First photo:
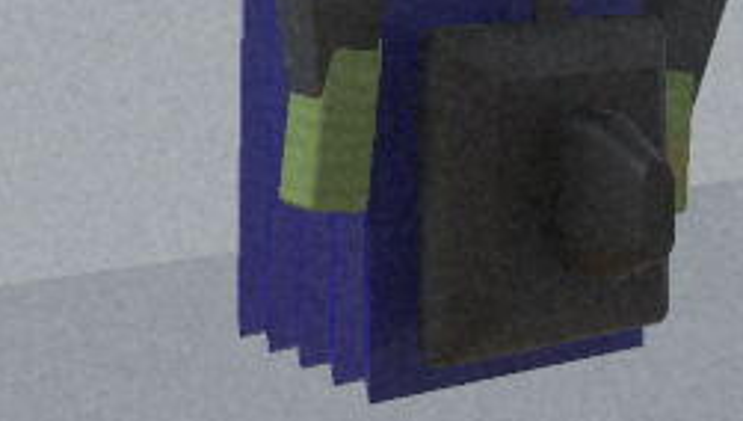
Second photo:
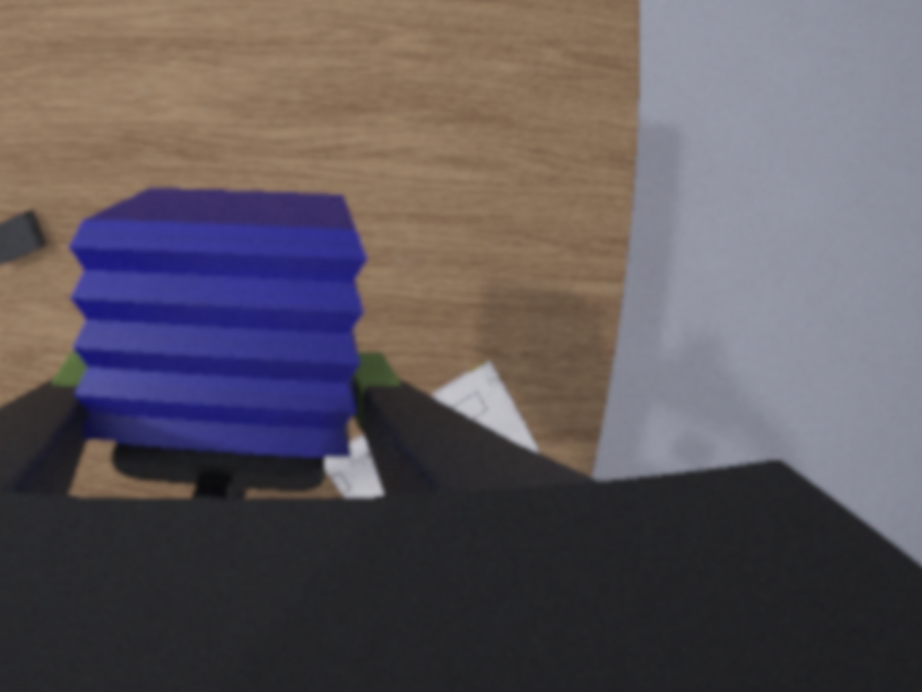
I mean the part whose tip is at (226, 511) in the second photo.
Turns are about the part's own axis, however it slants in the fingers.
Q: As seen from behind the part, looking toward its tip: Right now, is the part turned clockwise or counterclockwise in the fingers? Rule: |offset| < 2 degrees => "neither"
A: Clockwise
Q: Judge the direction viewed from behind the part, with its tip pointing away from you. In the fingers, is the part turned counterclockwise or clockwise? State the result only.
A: Clockwise
